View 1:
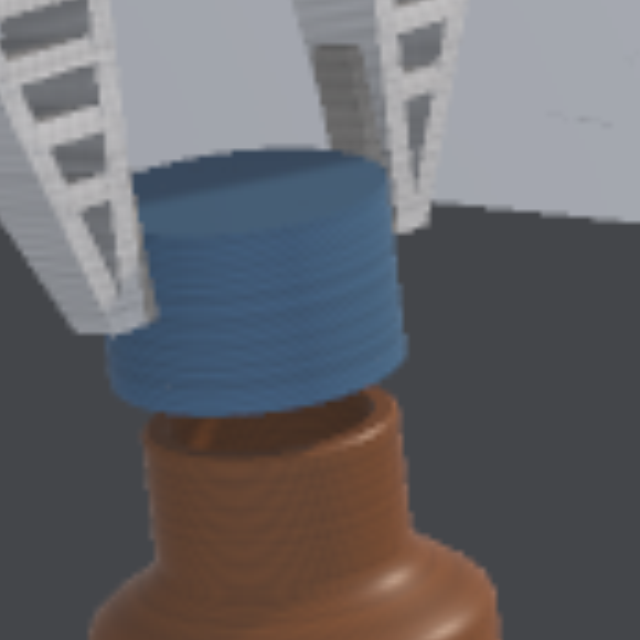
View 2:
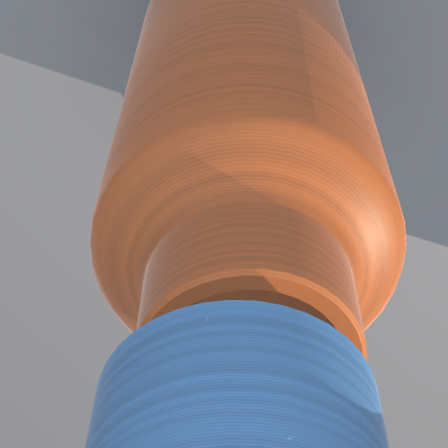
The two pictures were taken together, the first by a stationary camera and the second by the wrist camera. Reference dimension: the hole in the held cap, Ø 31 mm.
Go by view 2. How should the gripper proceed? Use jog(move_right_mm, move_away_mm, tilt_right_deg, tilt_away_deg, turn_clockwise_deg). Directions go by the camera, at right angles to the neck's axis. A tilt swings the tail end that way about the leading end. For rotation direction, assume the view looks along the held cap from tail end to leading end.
jog(1.7, -1.0, 0, 0, 0)
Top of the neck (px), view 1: (269, 416)
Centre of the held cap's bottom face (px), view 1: (258, 367)
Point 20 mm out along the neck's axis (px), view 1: (250, 248)
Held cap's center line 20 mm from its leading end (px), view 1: (239, 199)
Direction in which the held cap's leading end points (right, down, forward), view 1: [0.11, 0.98, 0.18]
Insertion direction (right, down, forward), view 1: [0.11, 0.98, 0.18]
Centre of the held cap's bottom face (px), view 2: (236, 408)
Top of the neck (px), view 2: (249, 365)
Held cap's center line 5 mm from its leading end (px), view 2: (236, 440)
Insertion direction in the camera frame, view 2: [0.00, -0.52, 0.85]
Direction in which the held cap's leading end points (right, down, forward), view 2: [0.00, -0.52, 0.85]
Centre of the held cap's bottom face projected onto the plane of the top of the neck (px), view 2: (236, 371)
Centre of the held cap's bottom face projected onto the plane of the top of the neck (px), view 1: (264, 421)
